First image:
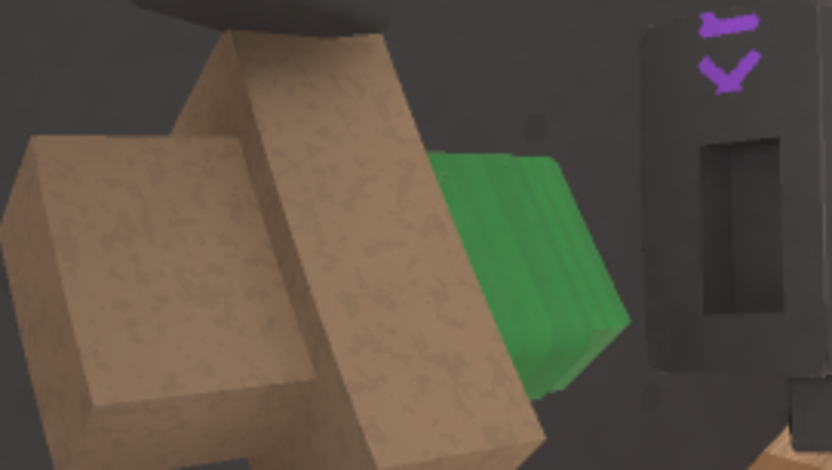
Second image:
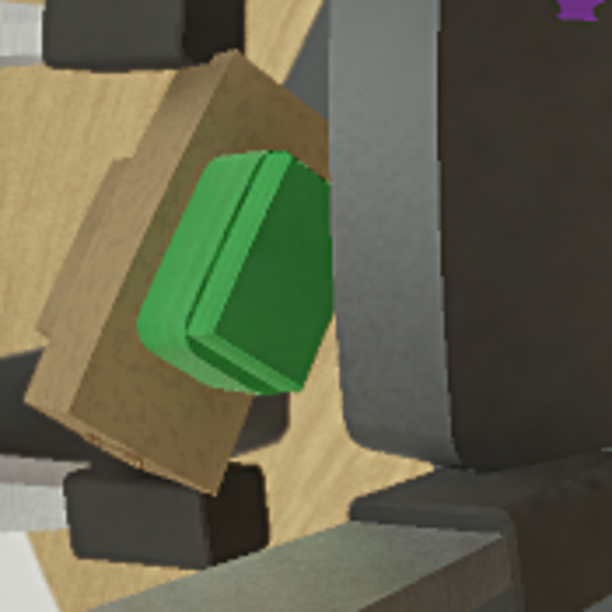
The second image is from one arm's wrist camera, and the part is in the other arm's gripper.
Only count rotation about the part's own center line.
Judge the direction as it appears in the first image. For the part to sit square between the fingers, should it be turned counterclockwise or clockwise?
clockwise
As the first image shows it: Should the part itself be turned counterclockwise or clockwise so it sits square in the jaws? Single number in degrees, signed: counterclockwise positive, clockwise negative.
-32
